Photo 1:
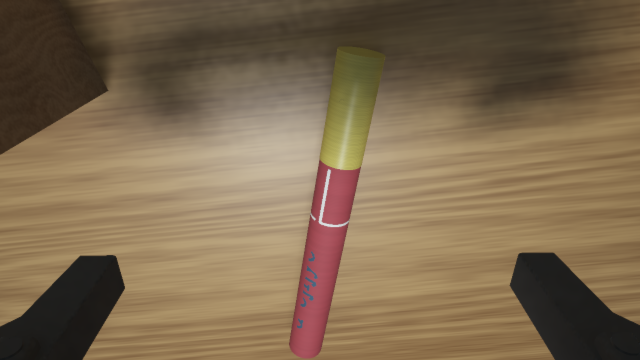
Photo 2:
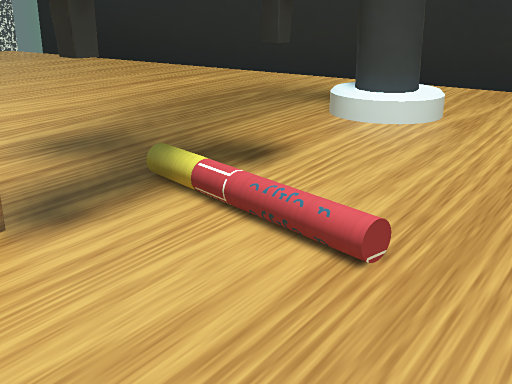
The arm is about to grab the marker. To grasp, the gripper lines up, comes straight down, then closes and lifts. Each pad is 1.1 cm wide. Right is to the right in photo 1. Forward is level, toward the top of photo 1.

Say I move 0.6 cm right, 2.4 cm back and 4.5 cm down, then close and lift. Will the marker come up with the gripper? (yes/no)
no

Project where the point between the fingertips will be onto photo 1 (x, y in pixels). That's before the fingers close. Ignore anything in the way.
[333, 243]

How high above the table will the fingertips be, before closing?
2.2 cm

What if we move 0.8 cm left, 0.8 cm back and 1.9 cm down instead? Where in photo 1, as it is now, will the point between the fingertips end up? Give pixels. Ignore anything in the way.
[292, 251]

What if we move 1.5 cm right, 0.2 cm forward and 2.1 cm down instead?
[368, 219]

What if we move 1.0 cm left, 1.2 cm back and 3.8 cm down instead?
[288, 227]

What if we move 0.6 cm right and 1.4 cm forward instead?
[342, 223]

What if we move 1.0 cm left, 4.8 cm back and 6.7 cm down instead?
[295, 257]

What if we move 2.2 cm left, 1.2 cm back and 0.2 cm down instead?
[238, 303]
